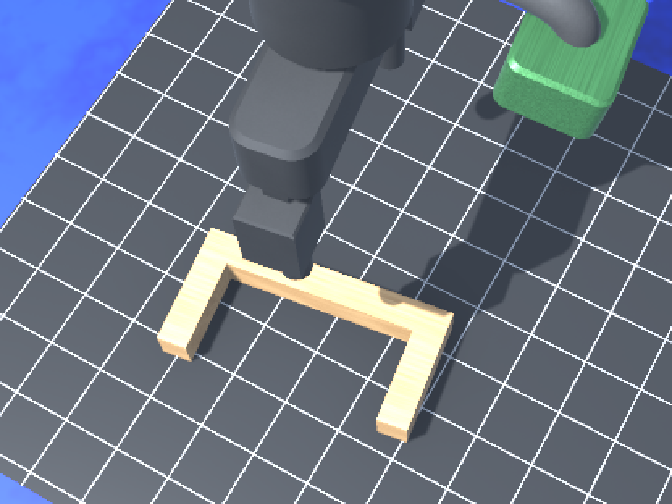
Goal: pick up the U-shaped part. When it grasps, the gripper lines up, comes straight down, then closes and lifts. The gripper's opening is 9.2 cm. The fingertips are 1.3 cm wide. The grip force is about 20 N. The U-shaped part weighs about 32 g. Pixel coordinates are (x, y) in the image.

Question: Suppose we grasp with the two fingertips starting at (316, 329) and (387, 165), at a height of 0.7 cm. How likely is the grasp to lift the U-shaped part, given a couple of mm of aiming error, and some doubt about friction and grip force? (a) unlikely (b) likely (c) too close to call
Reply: c
